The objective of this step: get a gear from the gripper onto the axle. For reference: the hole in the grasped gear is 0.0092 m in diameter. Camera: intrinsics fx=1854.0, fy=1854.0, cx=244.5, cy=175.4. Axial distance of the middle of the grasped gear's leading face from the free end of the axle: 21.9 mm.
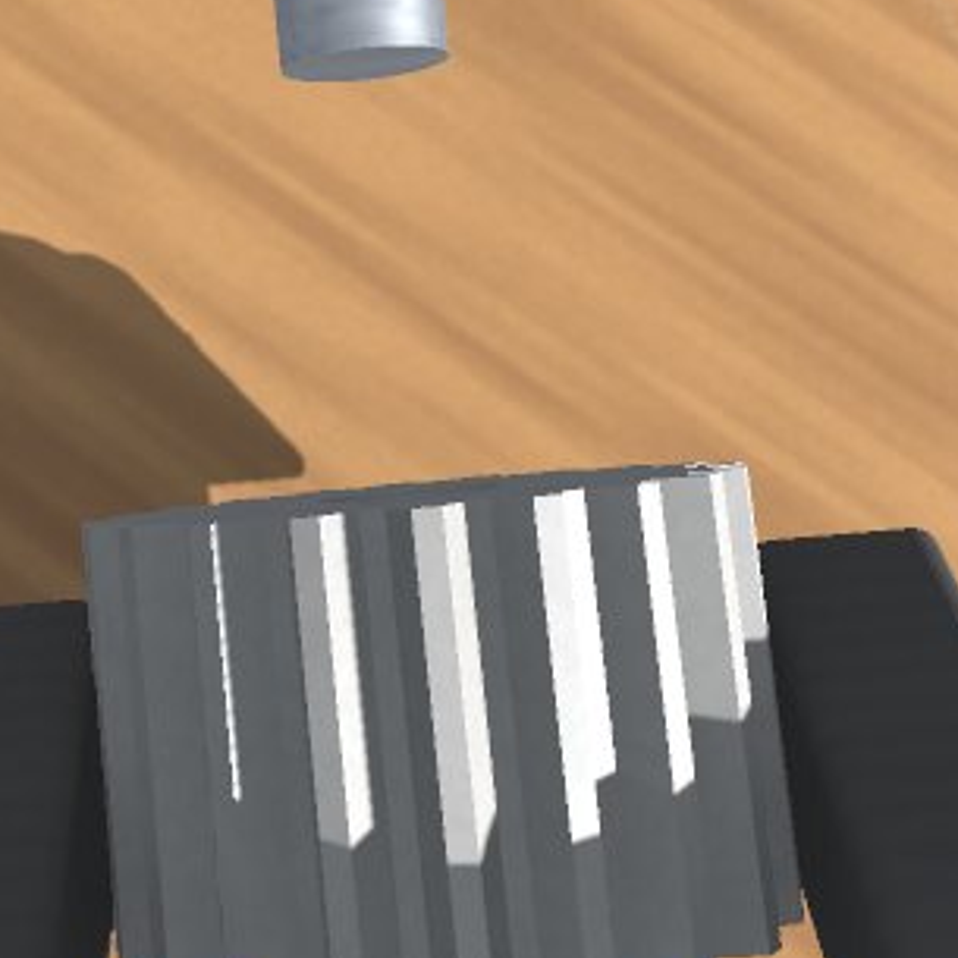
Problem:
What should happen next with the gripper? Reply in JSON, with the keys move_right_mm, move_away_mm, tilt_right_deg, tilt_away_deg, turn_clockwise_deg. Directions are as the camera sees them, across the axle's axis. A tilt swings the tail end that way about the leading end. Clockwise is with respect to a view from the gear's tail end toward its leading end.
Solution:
{"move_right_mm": -0.1, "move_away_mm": 0.0, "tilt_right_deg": 0, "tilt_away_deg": 0, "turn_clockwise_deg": 0}
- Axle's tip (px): (364, 64)
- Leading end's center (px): (409, 493)
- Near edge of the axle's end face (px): (363, 47)
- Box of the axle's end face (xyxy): [281, 45, 448, 82]
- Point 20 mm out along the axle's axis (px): (404, 455)
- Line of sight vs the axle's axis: 79°
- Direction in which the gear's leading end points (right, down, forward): [-0.09, -0.99, 0.14]
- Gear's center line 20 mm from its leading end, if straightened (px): (452, 911)
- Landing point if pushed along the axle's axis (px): (365, 64)
